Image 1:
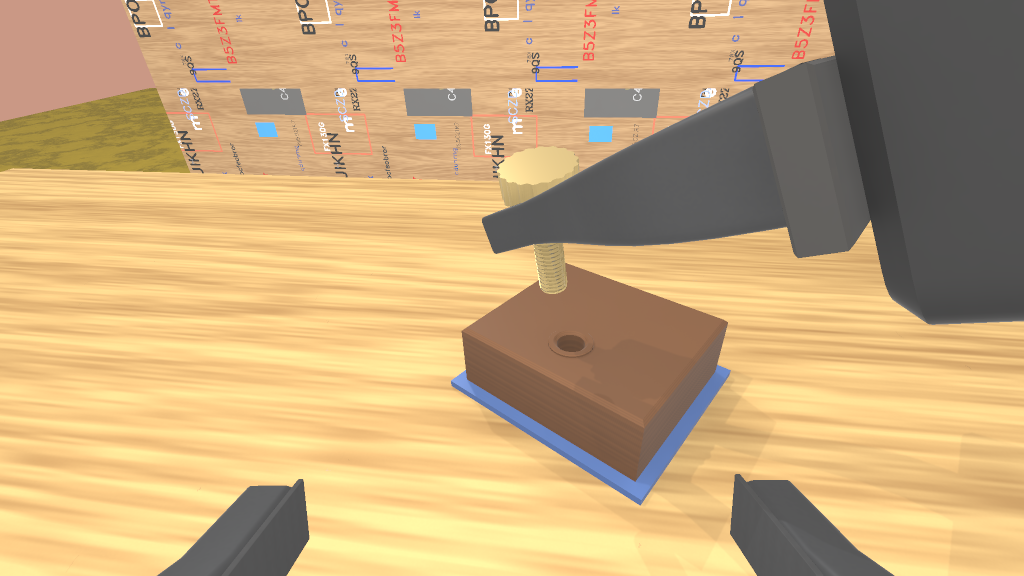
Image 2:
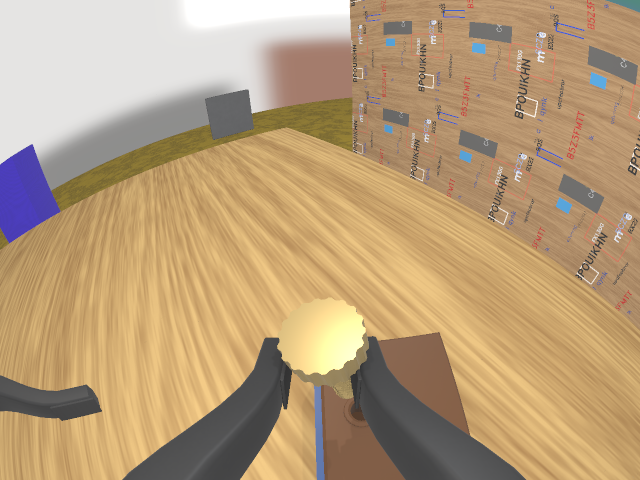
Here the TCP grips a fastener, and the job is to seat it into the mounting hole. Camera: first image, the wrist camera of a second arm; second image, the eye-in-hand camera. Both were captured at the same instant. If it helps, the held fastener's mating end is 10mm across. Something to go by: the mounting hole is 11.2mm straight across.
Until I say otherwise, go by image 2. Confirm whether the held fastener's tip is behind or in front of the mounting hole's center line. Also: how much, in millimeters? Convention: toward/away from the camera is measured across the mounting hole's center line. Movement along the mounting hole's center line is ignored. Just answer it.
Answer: 0 mm
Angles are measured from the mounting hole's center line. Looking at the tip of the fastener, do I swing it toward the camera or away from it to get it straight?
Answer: Toward
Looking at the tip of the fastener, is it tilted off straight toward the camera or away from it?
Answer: Away
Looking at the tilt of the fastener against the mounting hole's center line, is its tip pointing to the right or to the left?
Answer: Right
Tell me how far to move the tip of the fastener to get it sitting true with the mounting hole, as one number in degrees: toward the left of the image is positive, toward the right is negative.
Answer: 11°
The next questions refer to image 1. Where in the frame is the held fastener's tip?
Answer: (553, 285)
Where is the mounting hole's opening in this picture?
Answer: (571, 340)
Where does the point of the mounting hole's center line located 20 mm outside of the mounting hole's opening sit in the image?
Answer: (572, 298)
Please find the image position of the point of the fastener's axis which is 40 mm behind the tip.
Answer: (540, 184)
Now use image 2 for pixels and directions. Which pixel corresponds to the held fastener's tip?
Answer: (347, 388)
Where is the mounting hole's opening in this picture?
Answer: (362, 409)
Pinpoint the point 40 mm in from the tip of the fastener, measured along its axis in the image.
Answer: (325, 344)
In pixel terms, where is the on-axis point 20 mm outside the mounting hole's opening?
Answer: (366, 398)
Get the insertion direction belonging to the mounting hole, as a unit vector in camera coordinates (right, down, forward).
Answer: [0.05, 0.78, 0.62]
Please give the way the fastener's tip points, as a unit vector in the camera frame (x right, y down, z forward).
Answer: [0.24, 0.76, 0.61]
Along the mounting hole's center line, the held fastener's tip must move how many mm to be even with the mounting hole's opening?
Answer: 28 mm
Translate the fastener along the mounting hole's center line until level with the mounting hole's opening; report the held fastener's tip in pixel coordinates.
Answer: (345, 405)
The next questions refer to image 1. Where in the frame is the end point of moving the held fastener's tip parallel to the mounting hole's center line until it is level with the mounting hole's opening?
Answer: (552, 348)
